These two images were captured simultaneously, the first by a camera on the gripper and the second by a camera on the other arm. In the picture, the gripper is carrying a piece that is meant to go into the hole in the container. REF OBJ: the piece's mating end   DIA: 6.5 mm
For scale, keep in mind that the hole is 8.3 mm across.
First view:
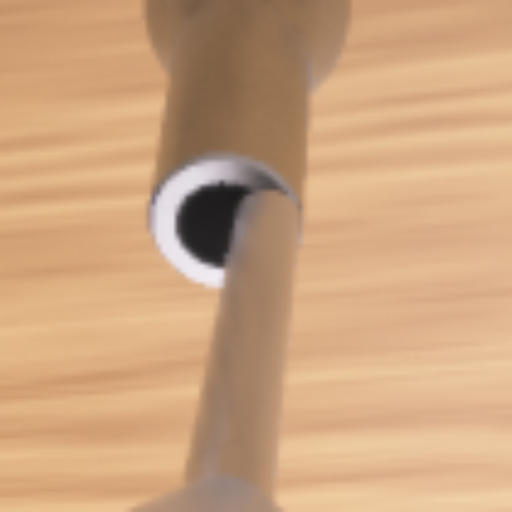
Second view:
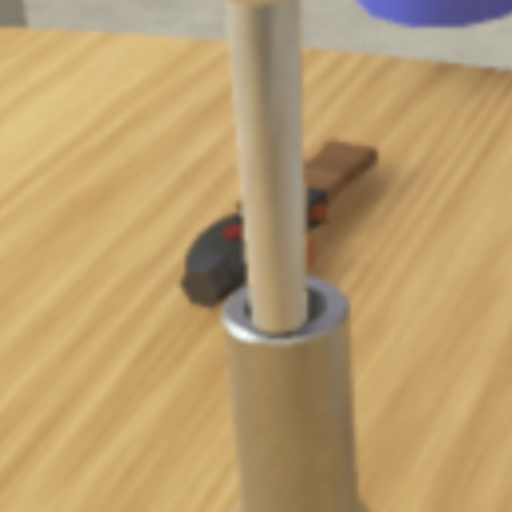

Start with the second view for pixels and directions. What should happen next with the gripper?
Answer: Swing the piece's rear end 2° toward the viewer, pivoting on its tip. Shift the piece 0.7 mm to the right and 3.8 mm away from the viewer. Then push it straight in.

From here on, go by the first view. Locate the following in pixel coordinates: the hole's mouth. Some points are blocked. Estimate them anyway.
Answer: (225, 226)

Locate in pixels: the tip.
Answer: (268, 218)

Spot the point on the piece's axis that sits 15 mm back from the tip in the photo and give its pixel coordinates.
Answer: (250, 341)

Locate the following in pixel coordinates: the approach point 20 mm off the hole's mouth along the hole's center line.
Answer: (208, 392)

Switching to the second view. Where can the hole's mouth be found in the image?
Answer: (285, 305)

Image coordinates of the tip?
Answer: (279, 319)

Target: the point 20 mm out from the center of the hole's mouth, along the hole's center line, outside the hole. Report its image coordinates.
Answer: (272, 120)

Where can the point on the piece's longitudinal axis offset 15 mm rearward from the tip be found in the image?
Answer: (272, 176)

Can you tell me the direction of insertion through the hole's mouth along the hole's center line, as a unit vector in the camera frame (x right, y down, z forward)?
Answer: [0.02, 0.73, 0.68]

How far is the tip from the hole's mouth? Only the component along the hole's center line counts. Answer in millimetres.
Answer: 0.9 mm

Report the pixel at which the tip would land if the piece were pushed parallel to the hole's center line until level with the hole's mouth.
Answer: (280, 326)

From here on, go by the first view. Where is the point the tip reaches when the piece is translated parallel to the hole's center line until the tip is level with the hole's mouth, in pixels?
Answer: (268, 212)
